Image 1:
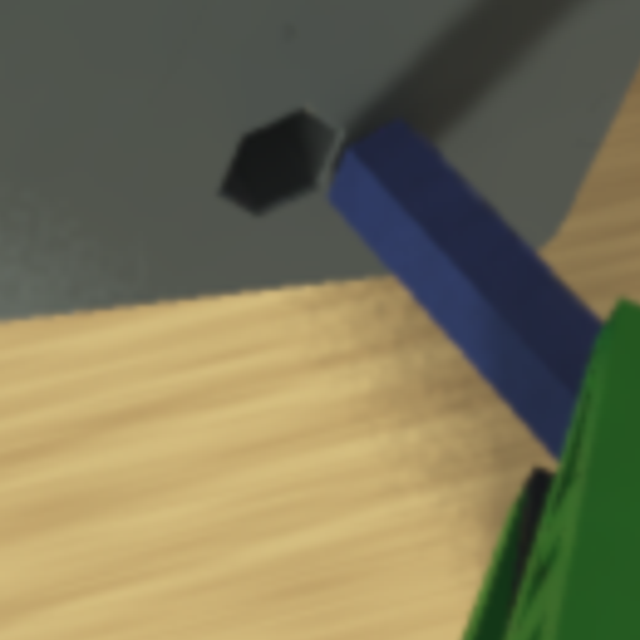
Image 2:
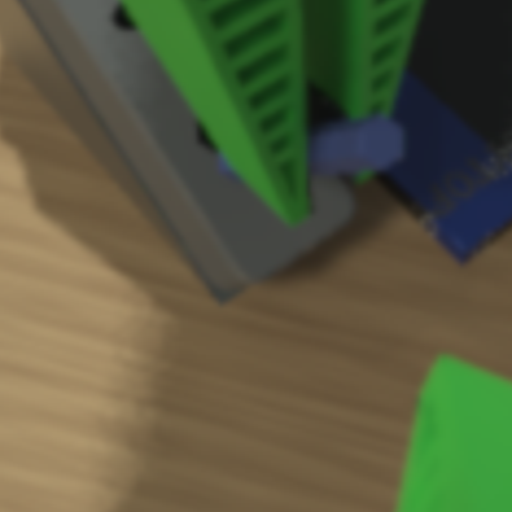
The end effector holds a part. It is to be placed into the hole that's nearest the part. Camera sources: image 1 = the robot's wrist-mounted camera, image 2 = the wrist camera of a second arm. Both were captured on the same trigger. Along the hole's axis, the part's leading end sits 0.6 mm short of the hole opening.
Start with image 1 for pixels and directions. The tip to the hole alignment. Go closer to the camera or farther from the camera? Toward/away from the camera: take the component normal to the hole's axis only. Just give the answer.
closer

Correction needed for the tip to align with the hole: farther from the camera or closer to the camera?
closer

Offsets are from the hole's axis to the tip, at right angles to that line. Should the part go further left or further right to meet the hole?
left

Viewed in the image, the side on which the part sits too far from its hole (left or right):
Right

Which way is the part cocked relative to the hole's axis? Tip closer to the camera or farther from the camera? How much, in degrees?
closer, 5.5 degrees

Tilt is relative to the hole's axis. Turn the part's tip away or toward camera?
away

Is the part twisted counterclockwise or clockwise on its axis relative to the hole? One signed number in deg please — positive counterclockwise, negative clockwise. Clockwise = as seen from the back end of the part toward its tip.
-0.9

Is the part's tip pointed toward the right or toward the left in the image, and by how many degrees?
Toward the left, 5.6°

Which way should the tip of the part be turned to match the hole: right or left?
Right
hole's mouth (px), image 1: [282, 162]
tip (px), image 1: [374, 164]
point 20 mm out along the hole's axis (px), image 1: [436, 395]
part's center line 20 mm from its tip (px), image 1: [569, 376]
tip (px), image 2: [236, 161]
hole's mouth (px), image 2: [216, 131]
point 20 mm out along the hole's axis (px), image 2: [243, 110]
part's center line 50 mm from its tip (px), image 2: [346, 146]
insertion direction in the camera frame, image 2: [-0.36, 0.14, 0.92]
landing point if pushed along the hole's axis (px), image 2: [235, 161]
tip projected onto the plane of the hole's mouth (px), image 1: [370, 158]
